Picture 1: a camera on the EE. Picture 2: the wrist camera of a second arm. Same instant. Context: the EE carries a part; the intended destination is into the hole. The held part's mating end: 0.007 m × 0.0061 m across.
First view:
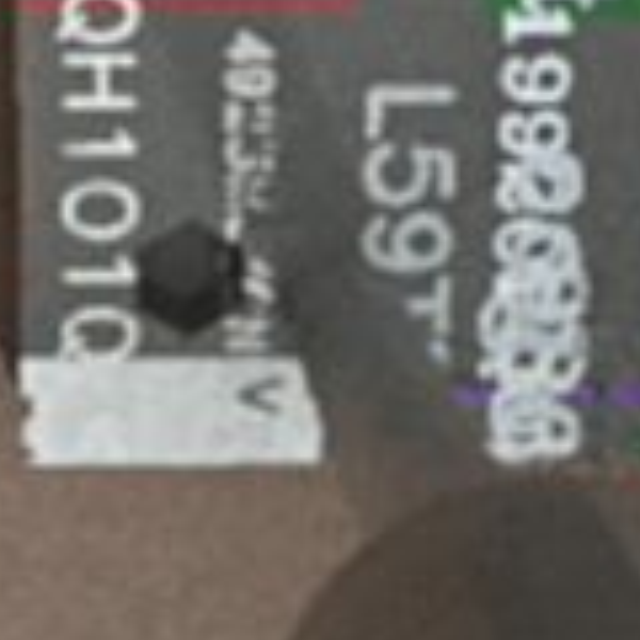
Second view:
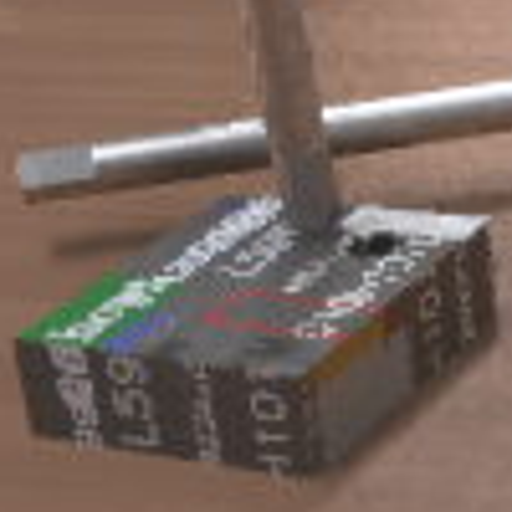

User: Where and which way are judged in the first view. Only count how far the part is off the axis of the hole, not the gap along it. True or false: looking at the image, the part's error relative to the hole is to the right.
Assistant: True
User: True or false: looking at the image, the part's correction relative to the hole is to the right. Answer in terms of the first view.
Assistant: False
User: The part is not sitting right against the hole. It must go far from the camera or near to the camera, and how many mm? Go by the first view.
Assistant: Near to the camera, by 3.8 mm.
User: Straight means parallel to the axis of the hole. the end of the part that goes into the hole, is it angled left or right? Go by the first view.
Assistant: left
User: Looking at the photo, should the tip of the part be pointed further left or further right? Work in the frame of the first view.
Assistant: It should be pointed further right.
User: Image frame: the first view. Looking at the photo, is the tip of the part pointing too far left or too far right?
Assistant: It's pointing too far left.
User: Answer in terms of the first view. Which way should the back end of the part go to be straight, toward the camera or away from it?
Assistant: Away from the camera, by 5°.
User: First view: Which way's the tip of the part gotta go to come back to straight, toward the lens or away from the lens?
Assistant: Toward
